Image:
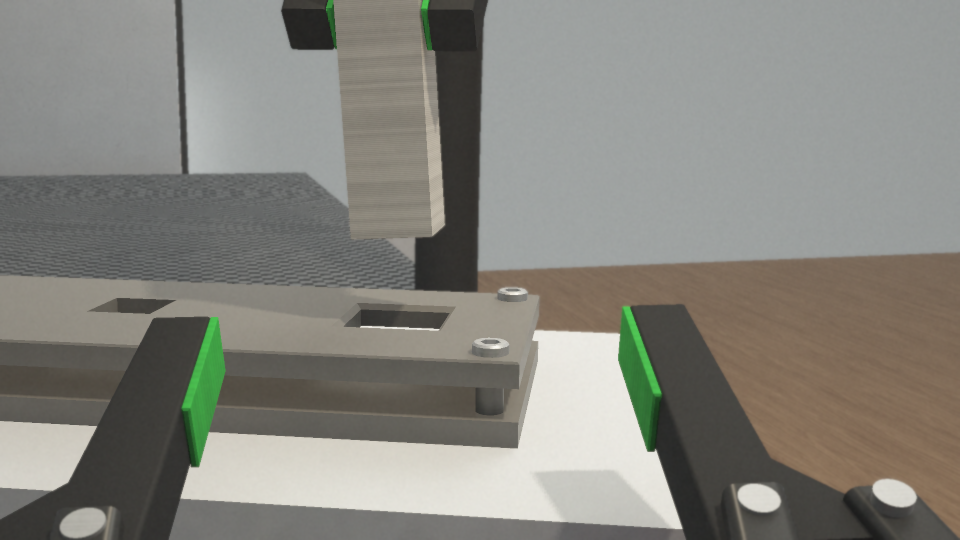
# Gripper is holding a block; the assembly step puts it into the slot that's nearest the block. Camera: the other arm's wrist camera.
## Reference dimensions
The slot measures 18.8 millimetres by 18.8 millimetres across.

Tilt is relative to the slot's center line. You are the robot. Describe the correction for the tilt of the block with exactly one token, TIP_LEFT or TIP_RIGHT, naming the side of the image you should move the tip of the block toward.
TIP_LEFT
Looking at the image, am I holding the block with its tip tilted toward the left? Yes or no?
No
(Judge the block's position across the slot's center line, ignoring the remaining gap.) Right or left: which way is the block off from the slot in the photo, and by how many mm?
Right, 1 mm
